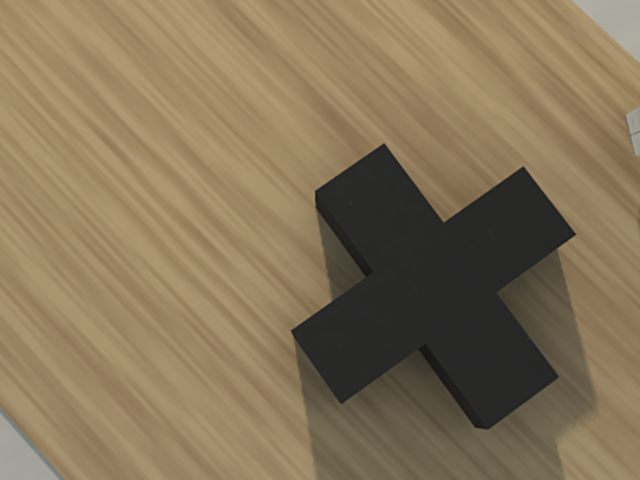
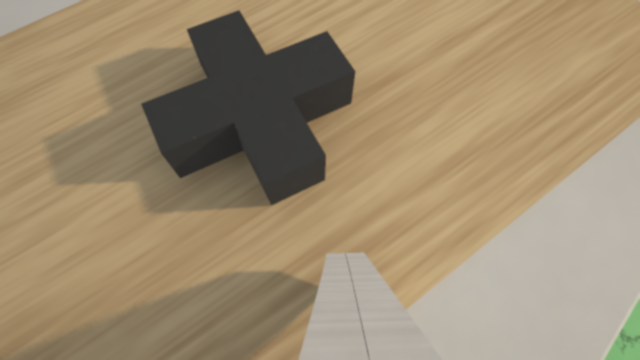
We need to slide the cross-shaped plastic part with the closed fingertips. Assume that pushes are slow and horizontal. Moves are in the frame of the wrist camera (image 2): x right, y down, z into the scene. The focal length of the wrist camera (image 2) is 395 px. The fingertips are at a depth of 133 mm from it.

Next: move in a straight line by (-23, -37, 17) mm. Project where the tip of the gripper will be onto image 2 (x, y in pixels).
(281, 159)

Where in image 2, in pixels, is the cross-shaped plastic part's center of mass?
(254, 103)

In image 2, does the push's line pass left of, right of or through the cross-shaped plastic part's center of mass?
Through it

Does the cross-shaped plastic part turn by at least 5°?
No

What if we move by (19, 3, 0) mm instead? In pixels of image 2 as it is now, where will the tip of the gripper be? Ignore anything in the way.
(402, 276)
